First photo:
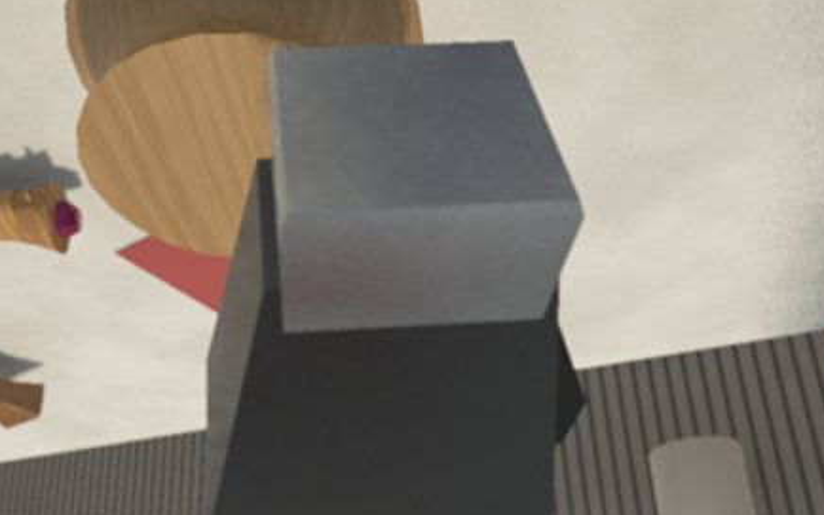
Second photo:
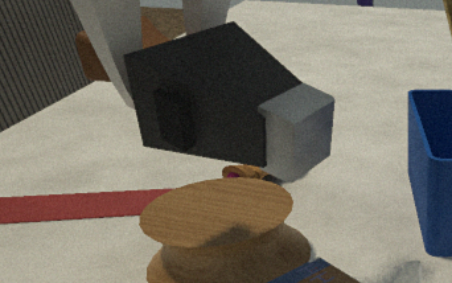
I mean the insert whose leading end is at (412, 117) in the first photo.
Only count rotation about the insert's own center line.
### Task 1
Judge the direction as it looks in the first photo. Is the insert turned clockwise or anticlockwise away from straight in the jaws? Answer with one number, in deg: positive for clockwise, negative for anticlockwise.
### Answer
-4
